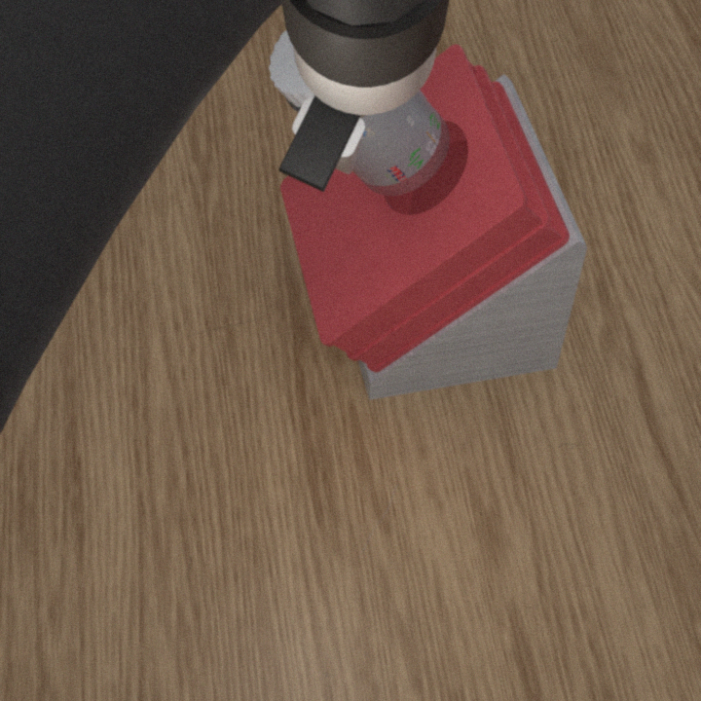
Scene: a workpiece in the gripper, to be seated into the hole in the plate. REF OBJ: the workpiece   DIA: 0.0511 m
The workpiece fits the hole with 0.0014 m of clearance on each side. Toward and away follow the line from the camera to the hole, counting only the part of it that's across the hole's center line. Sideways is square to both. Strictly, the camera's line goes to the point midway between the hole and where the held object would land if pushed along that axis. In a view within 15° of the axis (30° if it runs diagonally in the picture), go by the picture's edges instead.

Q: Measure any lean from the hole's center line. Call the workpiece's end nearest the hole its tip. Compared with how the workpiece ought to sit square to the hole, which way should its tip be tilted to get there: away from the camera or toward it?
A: Toward it

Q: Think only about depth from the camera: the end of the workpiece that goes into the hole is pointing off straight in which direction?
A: Away from the camera

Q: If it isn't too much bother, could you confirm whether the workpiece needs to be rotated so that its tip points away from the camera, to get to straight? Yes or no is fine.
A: No

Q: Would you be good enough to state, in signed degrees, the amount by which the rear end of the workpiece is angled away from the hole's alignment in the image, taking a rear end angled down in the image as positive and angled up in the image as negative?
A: -7.6°

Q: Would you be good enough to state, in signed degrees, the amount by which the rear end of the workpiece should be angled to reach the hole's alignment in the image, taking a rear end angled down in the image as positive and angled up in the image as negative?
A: +7.6°

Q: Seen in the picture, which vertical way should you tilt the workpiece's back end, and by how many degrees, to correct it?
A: Down, 7.6°

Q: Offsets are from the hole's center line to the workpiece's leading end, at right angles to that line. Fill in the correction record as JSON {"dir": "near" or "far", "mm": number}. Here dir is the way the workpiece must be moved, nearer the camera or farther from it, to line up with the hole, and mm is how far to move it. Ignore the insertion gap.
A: {"dir": "near", "mm": 5.2}

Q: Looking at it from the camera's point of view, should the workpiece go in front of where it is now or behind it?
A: front

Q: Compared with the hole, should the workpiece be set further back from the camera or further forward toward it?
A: Further forward
